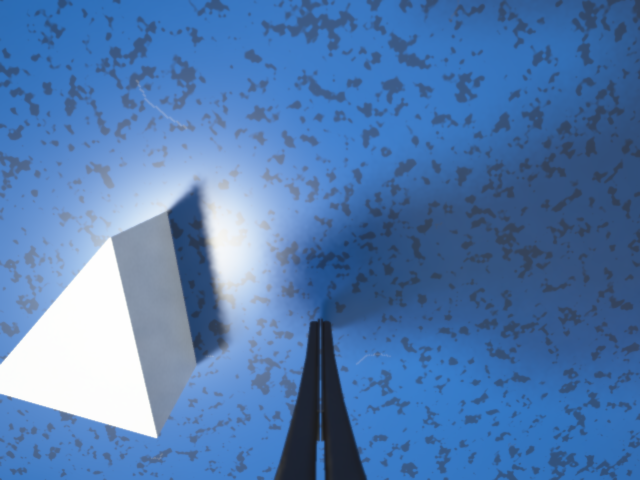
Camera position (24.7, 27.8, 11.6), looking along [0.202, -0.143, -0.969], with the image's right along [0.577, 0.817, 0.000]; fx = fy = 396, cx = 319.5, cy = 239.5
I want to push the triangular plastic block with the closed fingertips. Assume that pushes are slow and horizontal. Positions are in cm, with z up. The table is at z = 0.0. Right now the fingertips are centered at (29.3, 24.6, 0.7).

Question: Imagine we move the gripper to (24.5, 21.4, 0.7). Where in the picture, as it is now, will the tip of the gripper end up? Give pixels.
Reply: (136, 266)

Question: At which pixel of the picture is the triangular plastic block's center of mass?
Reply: (117, 327)

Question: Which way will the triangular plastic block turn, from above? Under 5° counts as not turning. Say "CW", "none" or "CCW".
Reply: CCW
